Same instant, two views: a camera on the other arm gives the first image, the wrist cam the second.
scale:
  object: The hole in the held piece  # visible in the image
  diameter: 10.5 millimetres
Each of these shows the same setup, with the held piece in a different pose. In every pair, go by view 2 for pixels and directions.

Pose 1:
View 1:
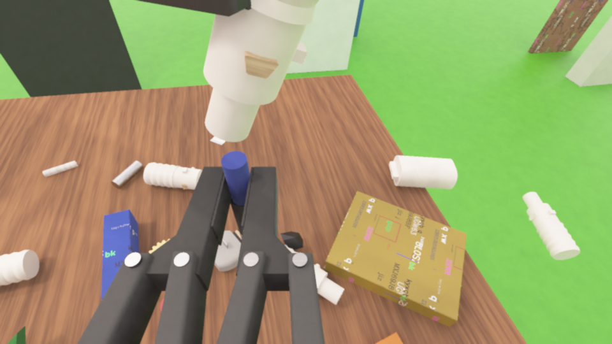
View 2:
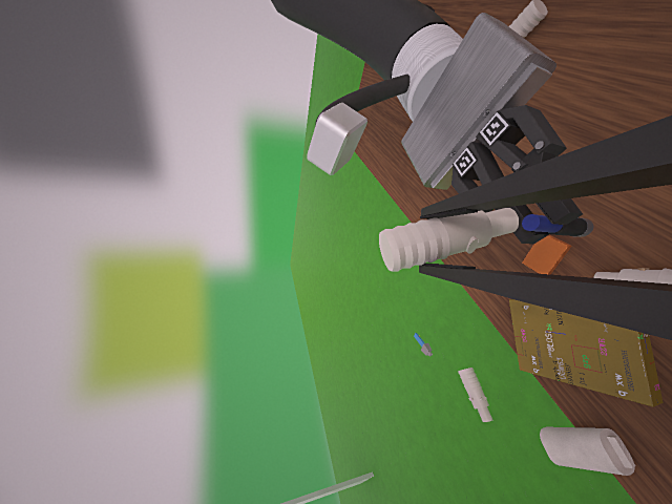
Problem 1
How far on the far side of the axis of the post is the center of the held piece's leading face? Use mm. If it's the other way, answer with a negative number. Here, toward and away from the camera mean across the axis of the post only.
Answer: +1.7
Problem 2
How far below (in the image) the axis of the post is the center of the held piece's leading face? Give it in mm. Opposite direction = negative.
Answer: -0.1
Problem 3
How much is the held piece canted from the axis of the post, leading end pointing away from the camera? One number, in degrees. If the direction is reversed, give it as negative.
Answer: -15
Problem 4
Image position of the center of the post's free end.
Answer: [530, 222]
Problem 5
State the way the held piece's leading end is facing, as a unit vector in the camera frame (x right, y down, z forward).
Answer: [0.97, -0.25, 0.05]

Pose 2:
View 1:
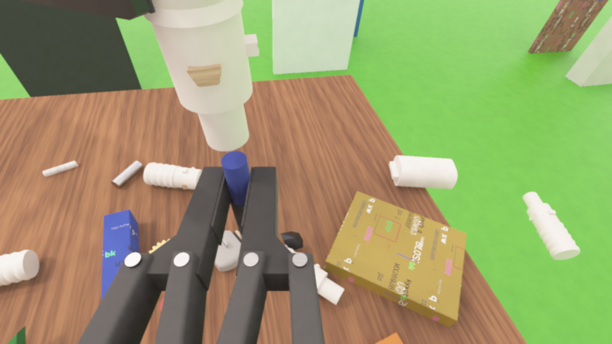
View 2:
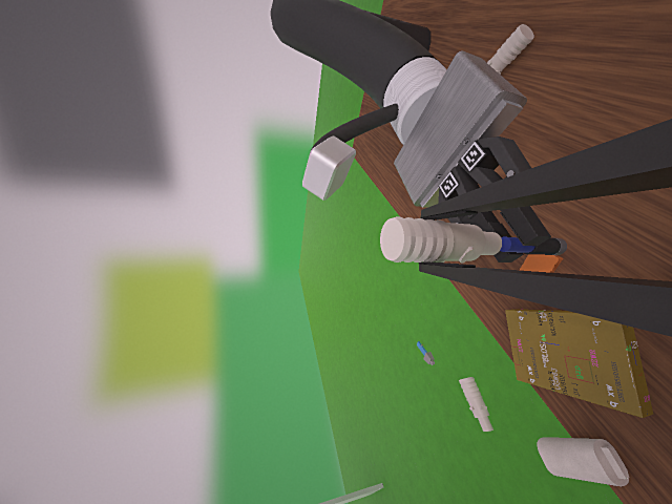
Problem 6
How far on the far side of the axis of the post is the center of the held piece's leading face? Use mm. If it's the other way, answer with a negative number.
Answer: 0.0
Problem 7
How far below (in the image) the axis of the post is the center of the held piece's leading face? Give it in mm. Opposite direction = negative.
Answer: 0.0
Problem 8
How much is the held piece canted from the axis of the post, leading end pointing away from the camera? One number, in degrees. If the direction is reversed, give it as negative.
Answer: 0
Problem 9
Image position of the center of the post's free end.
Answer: [503, 244]
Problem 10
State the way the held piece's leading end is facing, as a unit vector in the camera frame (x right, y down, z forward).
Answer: [0.94, 0.01, 0.35]
